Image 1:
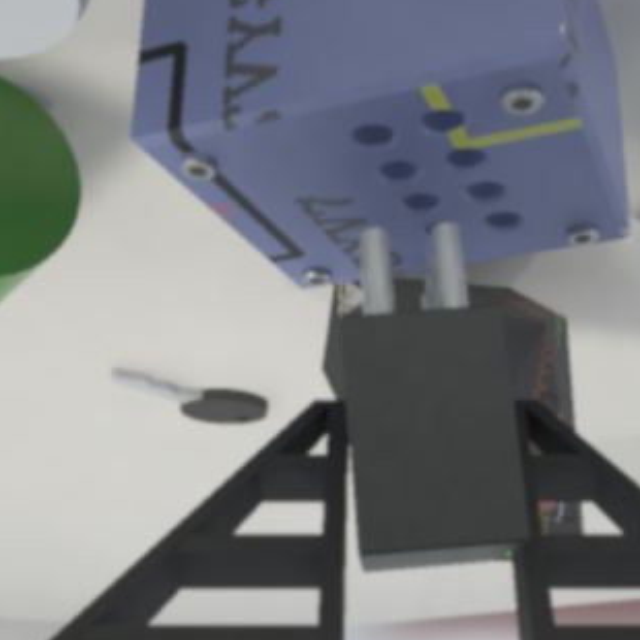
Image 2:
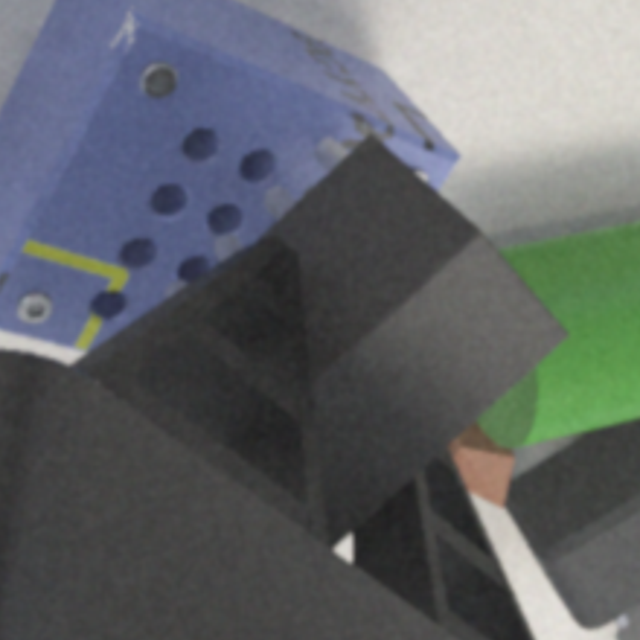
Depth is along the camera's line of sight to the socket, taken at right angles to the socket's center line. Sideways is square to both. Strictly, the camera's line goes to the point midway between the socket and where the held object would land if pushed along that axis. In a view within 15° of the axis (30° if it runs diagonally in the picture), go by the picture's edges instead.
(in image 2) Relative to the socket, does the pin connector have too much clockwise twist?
Yes.
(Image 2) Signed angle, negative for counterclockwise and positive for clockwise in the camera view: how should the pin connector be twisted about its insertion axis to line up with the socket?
-21°
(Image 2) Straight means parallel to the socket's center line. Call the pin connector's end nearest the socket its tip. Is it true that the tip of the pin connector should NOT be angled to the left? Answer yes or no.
yes
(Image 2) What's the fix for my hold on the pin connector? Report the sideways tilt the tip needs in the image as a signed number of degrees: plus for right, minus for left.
3°
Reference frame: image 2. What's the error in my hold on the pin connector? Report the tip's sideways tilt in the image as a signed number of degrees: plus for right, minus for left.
-3°
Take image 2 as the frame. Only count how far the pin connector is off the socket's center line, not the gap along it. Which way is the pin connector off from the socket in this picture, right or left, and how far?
Right, 9.3 mm
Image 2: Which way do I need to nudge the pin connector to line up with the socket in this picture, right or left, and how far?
Left, 9.3 mm
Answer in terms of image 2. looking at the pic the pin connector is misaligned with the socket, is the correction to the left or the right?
to the left
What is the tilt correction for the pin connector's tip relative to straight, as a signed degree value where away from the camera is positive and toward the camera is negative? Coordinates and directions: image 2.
-6°
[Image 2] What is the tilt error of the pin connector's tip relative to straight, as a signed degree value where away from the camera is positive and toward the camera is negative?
+6°
